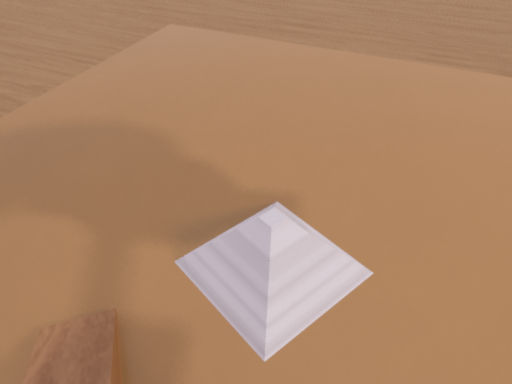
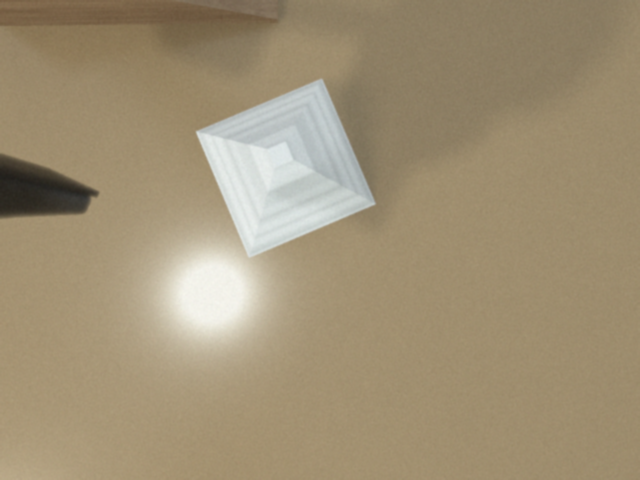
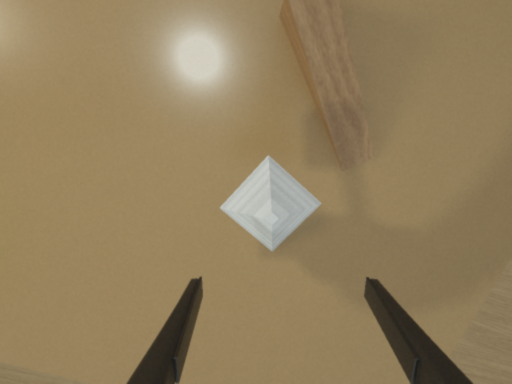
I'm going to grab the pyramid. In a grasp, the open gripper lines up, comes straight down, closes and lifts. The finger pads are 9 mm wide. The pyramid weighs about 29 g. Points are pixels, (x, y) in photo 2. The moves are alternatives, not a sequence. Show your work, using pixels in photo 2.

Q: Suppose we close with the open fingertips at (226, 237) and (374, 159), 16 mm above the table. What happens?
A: Way in: clear.
The fingers overlap it by 2 mm from their tips.
They meet a corner or a slope.
That's too steep for friction to hold.
Answer: It slips out as the fingers close.

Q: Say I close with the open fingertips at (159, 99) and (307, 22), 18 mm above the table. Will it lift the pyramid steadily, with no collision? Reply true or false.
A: Way in: clear.
Between the pads: nothing. They close 24 mm to the side of it.
Answer: false
